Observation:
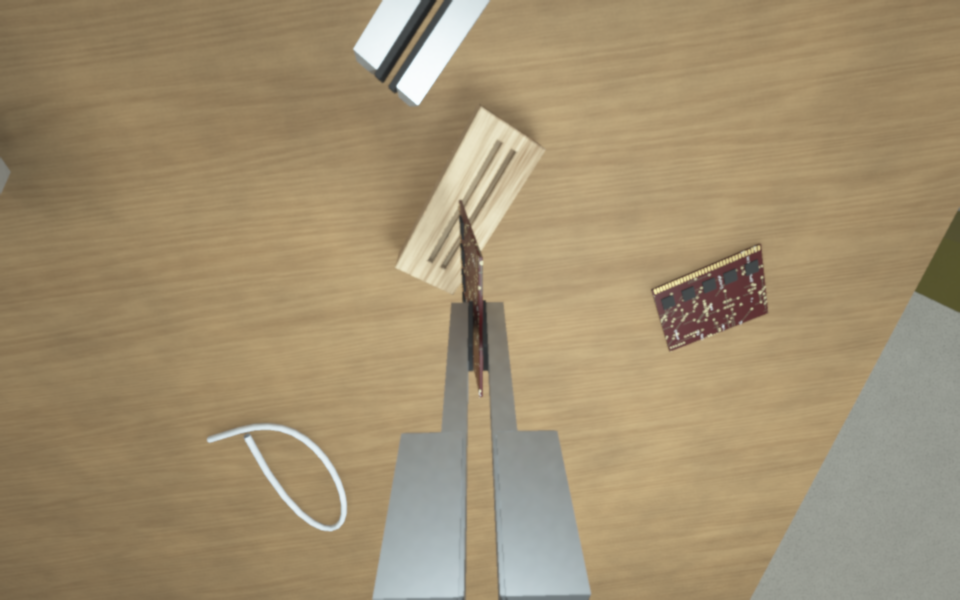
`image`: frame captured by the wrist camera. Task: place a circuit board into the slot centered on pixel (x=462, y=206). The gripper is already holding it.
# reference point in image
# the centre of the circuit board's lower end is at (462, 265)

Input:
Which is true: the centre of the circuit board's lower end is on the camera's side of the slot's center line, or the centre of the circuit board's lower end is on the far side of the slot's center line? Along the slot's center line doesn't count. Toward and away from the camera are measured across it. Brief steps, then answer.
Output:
Leading end at (462, 265), slot at (462, 206)
Gap along the axis ≈ 12.1 mm
Pushed straight in, it lands at (461, 255)
Its miss has a component of 49.5 px away from the camera
Scale that way ≈ 1.76 px/mm
Offset = 49.5 / 1.76 = 28.1 mm
Answer: Far side

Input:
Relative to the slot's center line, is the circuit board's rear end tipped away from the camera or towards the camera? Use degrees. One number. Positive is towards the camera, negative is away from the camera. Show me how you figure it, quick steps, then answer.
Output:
Leading end at (462, 265)
50 mm back along its center line: (477, 321)
If it were straight, that would be at (465, 317)
The difference has a component of 5.6 px away from the camera
At about 1.97 px/mm, that's 5.6 / 1.97 = 2.8 mm
Its rear end leans asin(2.8 / 50) = 3° that way, so its leading end points towards the camera
Answer: -3

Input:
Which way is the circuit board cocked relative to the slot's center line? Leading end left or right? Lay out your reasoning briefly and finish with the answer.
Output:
Leading end at (462, 265)
50 mm back along its center line: (477, 321)
If it were straight, that would be at (465, 317)
The difference has a component of 11.3 px right
At about 2.37 px/mm, that's 11.3 / 2.37 = 4.8 mm
Its rear end leans asin(4.8 / 50) = 6° that way, so its leading end points left
Answer: Left

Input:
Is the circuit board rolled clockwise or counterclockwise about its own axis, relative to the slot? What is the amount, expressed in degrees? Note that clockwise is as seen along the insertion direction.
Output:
32 degrees counterclockwise

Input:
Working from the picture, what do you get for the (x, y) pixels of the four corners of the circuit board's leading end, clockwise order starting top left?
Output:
(458, 202), (461, 202), (465, 317), (462, 317)

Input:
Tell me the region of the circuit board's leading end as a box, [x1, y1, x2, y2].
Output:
[458, 202, 465, 317]

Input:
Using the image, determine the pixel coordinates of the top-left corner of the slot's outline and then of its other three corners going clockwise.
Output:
(497, 139), (502, 143), (432, 263), (427, 260)

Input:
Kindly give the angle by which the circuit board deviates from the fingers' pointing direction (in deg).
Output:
9

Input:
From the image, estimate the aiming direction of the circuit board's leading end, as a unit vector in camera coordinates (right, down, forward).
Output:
[-0.16, -0.55, 0.82]

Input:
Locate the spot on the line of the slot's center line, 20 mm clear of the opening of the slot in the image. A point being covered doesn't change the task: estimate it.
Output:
(463, 219)
